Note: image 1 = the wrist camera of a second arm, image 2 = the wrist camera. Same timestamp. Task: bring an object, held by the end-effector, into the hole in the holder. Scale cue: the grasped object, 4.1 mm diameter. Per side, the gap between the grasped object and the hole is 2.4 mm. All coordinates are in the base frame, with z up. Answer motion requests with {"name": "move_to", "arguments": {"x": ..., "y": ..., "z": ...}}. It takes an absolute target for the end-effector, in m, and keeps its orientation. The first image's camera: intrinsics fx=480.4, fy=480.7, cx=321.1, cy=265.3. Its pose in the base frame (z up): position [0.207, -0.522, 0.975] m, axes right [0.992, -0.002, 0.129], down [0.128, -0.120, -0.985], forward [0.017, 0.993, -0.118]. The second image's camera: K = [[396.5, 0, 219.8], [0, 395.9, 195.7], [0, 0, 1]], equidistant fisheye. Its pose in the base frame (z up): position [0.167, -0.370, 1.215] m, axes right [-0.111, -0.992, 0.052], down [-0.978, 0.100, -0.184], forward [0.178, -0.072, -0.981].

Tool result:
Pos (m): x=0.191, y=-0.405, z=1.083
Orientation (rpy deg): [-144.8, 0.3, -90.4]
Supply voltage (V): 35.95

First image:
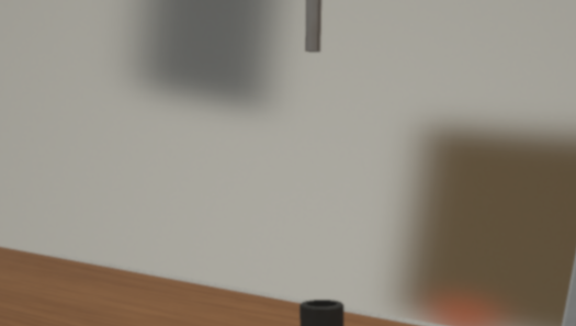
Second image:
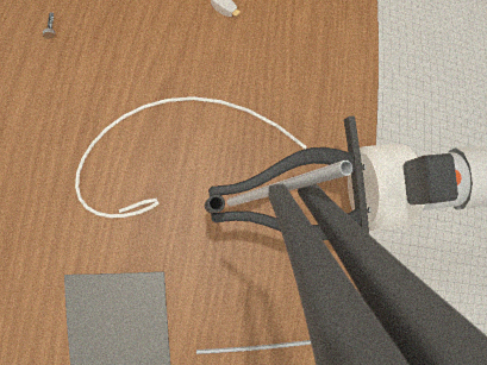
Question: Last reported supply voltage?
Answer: 35.95 V

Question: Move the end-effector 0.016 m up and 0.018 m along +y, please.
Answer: {"name": "move_to", "arguments": {"x": 0.191, "y": -0.387, "z": 1.099}}

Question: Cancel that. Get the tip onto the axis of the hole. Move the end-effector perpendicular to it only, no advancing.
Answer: {"name": "move_to", "arguments": {"x": 0.193, "y": -0.402, "z": 1.083}}
